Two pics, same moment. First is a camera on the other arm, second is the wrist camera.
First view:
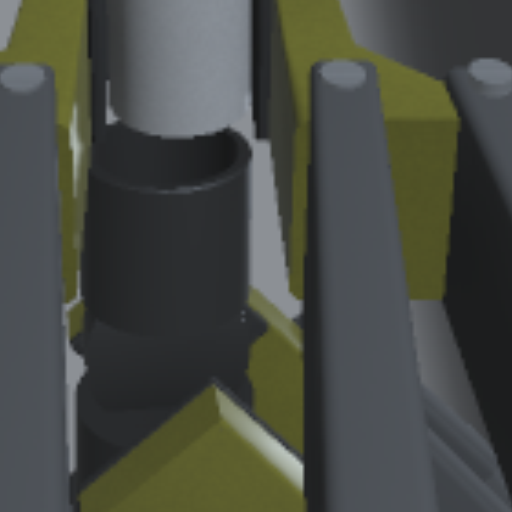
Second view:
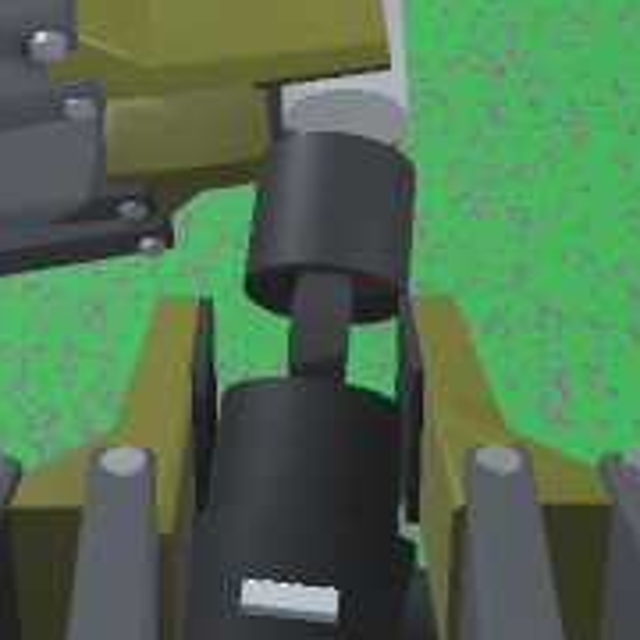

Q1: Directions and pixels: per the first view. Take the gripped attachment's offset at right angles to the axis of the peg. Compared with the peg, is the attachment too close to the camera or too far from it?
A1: Too close
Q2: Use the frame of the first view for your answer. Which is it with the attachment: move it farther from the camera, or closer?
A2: Move it farther from the camera, 1 mm.
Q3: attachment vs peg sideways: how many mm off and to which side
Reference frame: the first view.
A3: 2 mm, left
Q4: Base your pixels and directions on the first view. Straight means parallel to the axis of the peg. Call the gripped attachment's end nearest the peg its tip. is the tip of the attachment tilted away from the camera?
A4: yes
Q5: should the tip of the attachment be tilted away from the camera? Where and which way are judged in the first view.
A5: no
